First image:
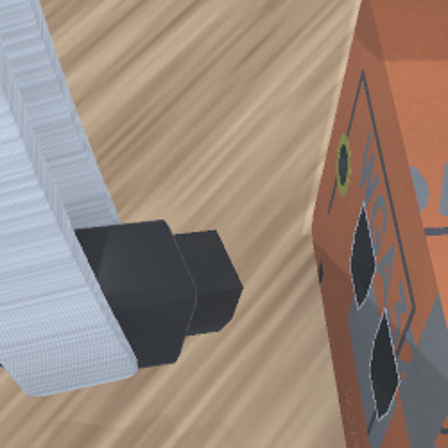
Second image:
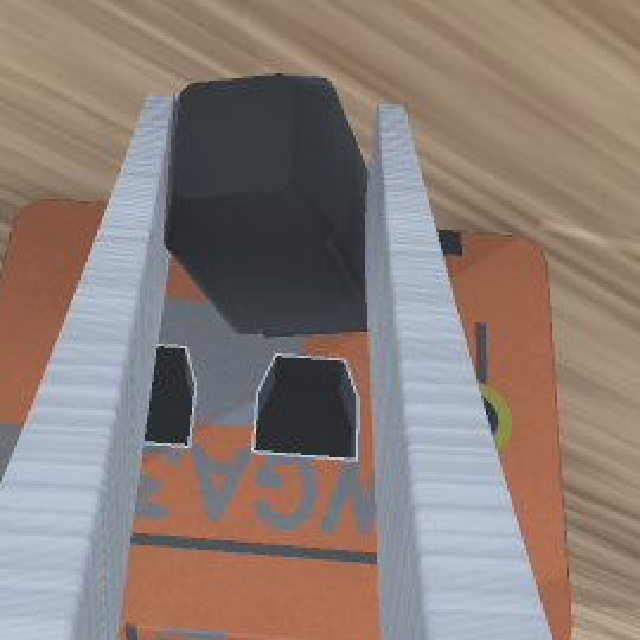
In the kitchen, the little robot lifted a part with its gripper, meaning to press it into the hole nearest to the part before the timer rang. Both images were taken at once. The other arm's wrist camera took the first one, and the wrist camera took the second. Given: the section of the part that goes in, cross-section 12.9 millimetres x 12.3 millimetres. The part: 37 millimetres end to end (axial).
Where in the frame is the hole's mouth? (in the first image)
(361, 261)
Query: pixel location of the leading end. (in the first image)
(221, 285)
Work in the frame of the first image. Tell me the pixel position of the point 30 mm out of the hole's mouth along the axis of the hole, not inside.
(171, 263)
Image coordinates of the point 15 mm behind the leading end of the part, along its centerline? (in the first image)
(132, 297)
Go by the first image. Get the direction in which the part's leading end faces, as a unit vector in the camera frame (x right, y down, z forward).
[0.92, -0.15, 0.36]
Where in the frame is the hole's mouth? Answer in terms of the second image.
(307, 405)
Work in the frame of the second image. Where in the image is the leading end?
(318, 282)
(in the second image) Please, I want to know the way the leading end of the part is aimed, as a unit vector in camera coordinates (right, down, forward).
[0.24, 0.49, 0.84]
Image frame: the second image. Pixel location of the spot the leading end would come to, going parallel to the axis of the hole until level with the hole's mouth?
(308, 367)
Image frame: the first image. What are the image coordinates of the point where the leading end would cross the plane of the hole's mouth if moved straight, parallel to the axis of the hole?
(355, 283)
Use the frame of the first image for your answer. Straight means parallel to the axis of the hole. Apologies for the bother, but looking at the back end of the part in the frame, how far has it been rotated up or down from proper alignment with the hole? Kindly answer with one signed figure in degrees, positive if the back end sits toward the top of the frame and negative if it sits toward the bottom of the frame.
-6°
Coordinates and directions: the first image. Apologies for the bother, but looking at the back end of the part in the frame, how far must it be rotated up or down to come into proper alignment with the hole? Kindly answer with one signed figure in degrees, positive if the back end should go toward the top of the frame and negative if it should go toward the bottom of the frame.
+6°
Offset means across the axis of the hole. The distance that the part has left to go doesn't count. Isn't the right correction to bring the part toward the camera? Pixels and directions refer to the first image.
Yes
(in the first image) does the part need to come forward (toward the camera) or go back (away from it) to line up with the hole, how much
forward, 4.0 mm
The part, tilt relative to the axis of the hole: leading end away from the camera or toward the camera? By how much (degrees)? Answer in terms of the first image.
away, 16°
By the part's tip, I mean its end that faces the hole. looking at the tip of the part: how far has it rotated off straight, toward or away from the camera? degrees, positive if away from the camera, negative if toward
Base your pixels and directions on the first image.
+16°
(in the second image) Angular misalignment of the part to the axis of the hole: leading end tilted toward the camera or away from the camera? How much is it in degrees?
away, 10°
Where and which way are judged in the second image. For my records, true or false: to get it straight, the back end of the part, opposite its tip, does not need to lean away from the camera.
False
